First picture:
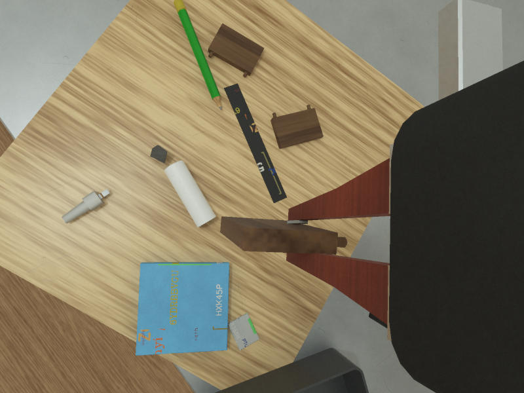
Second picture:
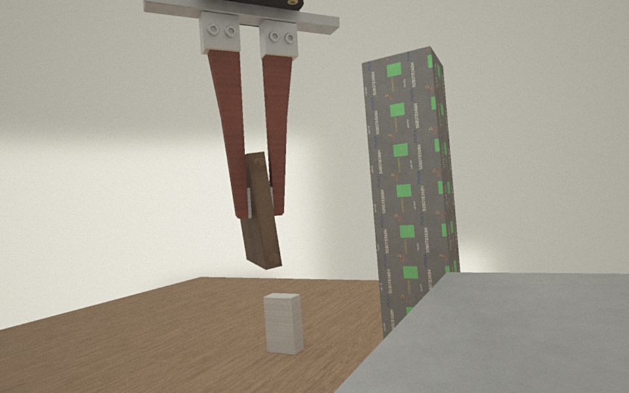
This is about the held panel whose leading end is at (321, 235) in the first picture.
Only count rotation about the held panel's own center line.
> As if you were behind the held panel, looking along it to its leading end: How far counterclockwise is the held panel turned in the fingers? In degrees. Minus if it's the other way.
-6
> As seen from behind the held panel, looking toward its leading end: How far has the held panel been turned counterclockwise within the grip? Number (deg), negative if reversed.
-6
